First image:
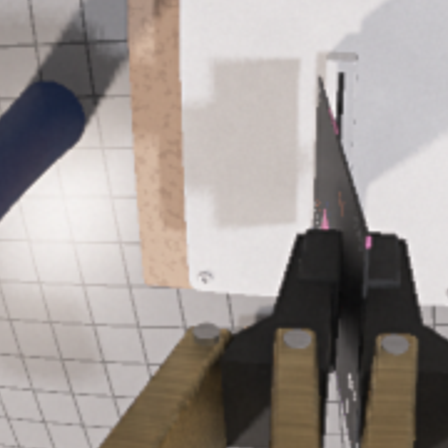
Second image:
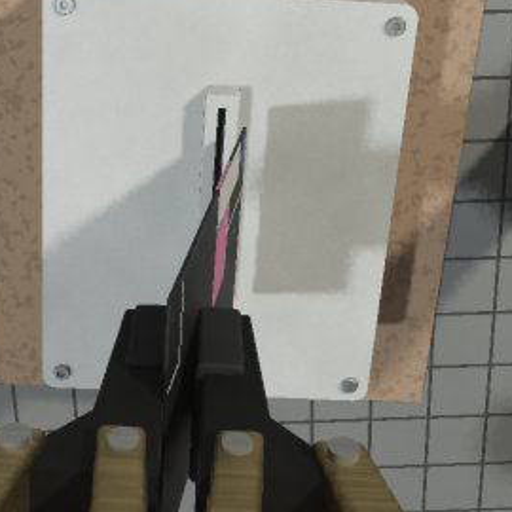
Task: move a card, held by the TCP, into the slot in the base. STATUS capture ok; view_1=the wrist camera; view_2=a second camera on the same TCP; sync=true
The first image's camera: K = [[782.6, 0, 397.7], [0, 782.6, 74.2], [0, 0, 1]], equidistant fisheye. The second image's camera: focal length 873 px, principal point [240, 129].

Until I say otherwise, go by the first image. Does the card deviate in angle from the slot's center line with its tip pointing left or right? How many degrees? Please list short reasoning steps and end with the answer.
Tip at [316, 165]
50 mm back along its center line: [337, 259]
If it were straight, that would be at [301, 259]
The difference has a component of 35.8 px right
At about 4.45 px/mm, that's 35.8 / 4.45 = 8.0 mm
Its rear end leans asin(8.0 / 50) = 9° that way, so its tip points left
Final answer: left, 9°
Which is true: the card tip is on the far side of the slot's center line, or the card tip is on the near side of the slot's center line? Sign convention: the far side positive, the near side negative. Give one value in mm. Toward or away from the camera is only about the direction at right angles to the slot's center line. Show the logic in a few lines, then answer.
The first image: tip at [316, 165], slot at [336, 161]
The second image: tip at [237, 228], slot at [215, 210]
Let g be the gap along the axis, d the offset away from the first image's camera, and s the offset to the right in the first image
s ≈ -5.8 mm
In the first image it looks 1.8 mm out along the axis: 0.42 g + 0.91 d + 0.03 s = 1.8
In the second image it looks 4.6 mm out along the axis: 0.4 g - 0.91 d - 0.13 s = 4.6
Solving: g = 7.1 mm, d = -1.1 mm
Final answer: -1.1
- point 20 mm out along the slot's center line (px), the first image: [333, 192]
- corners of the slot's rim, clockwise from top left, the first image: [337, 72], [345, 73], [336, 242], [330, 241]
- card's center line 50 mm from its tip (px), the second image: [201, 332]
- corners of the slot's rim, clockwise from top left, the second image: [217, 108], [226, 109], [212, 303], [204, 303]
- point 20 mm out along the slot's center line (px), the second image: [215, 244]
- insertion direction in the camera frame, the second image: [-0.03, -0.32, 0.95]
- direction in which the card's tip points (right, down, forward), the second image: [0.14, -0.30, 0.94]
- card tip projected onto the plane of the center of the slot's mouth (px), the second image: [236, 217]
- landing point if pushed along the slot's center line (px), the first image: [317, 155]
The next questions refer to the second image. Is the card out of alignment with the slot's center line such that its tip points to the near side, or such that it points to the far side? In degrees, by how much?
far side, 1°
